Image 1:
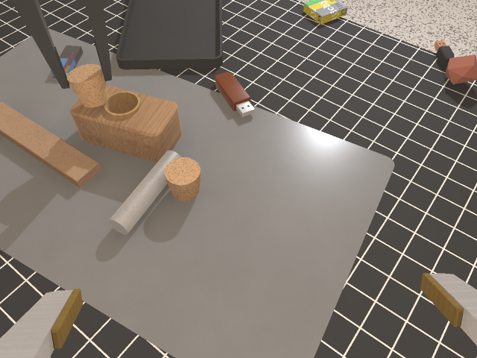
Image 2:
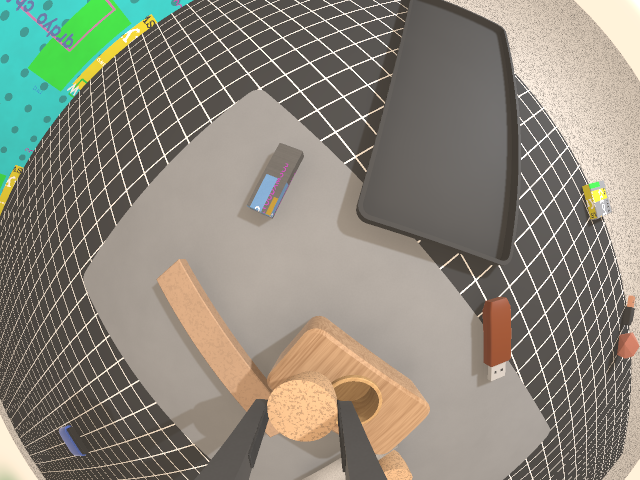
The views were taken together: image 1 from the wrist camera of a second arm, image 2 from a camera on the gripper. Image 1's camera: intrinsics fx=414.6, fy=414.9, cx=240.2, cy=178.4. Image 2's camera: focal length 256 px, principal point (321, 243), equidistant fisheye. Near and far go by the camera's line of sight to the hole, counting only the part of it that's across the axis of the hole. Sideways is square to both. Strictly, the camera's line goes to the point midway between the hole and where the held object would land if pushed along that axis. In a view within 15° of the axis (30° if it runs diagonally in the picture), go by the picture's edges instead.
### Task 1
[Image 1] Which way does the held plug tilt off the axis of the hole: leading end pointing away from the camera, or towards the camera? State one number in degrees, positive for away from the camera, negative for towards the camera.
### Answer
-9
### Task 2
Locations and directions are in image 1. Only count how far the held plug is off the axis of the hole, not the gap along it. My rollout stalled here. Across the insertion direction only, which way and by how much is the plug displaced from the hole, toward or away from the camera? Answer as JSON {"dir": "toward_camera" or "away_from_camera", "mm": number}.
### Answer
{"dir": "away_from_camera", "mm": 8.4}
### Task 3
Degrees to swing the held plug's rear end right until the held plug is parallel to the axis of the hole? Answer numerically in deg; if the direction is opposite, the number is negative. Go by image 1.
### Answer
+4
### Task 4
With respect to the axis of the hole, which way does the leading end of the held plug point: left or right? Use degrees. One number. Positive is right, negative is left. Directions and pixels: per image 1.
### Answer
+4
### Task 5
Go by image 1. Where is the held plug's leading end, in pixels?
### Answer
(95, 100)
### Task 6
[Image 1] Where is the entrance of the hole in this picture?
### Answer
(121, 102)
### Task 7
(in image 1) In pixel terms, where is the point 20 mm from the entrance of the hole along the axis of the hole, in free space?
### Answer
(115, 81)
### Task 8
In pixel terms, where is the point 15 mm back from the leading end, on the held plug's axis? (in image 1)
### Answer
(88, 82)
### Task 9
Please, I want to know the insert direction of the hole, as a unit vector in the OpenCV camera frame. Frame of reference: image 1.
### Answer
[0.00, 0.61, 0.79]
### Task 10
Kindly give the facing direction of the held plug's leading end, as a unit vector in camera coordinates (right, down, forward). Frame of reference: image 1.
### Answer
[0.12, 0.70, 0.71]
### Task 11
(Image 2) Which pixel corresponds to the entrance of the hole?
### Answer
(352, 403)
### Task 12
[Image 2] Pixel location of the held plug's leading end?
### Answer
(311, 392)
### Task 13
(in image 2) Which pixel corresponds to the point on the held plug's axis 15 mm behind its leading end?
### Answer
(305, 404)
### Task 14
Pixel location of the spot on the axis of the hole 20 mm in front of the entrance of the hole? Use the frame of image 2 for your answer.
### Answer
(356, 428)
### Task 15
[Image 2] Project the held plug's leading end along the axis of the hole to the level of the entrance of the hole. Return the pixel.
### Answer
(311, 390)
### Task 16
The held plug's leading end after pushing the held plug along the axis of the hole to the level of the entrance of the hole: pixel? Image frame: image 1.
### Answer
(96, 101)
